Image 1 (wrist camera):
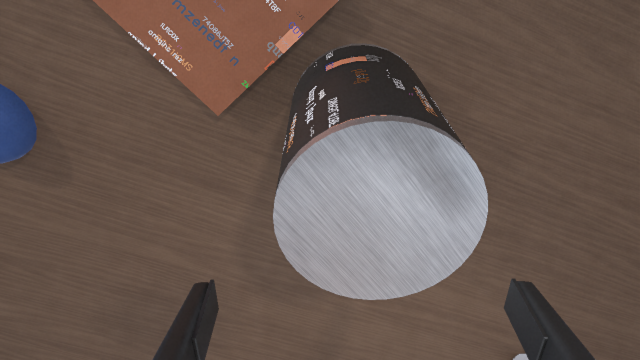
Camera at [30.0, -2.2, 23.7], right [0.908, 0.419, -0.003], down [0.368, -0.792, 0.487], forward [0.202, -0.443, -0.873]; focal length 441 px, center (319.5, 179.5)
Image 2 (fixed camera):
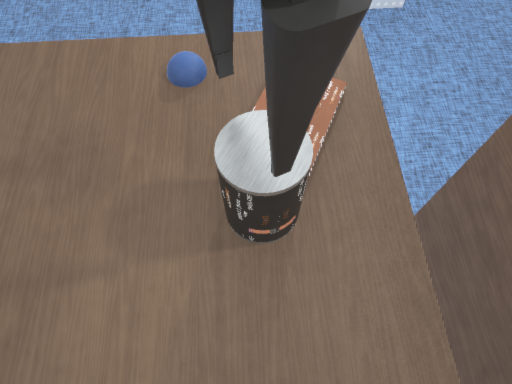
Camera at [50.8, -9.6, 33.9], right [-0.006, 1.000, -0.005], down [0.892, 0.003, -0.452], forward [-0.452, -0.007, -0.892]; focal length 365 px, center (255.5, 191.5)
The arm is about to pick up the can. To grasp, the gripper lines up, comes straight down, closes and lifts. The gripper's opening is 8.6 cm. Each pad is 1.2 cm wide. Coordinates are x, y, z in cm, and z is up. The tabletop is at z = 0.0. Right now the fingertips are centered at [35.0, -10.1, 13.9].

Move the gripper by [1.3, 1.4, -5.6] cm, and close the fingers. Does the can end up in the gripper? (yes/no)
no
